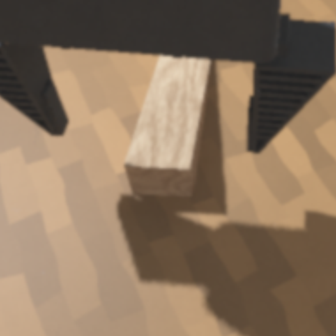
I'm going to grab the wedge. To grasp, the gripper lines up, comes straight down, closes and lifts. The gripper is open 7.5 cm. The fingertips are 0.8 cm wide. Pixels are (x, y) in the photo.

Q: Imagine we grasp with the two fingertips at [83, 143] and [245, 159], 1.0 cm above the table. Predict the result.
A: It's held firmly, and lifts cleanly.
